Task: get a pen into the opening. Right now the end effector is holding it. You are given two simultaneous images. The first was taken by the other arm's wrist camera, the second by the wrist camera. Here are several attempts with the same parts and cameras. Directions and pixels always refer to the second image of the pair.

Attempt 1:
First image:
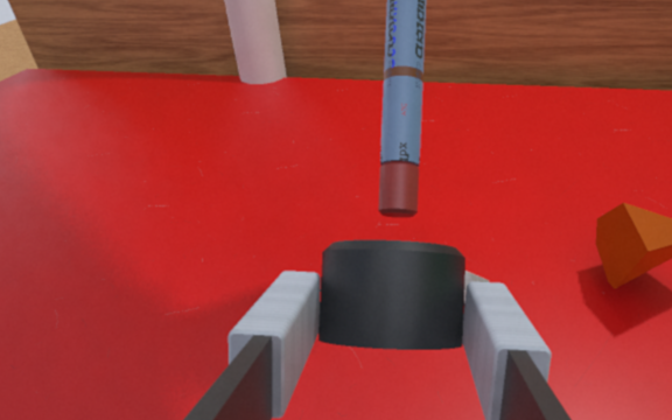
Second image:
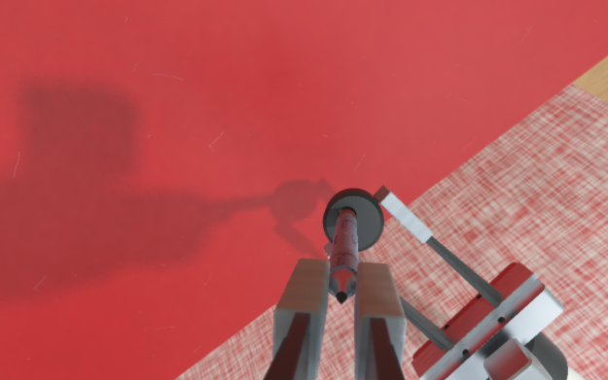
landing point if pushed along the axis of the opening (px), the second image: [347, 215]
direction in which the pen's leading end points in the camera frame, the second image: [0.02, -0.25, 0.97]

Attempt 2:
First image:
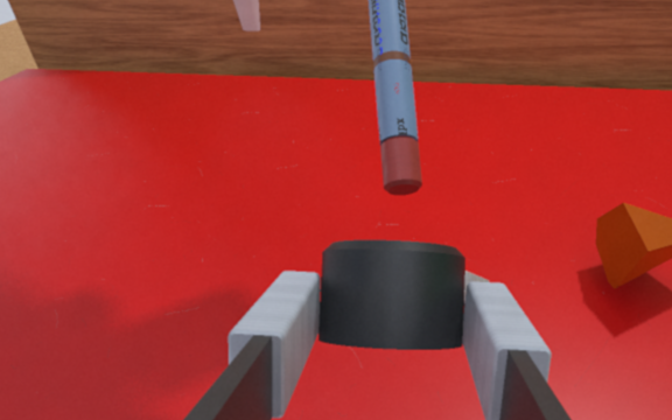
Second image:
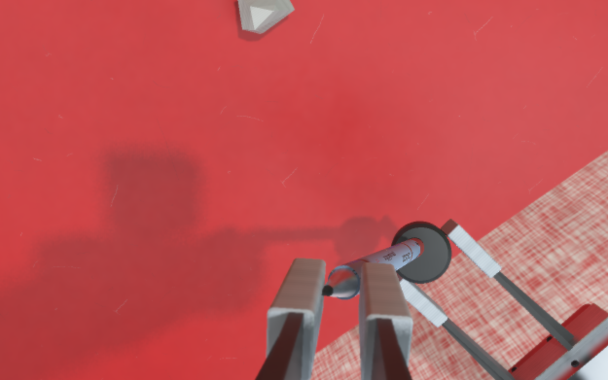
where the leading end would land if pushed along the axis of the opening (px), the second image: [414, 244]
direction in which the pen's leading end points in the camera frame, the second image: [0.34, -0.11, 0.94]
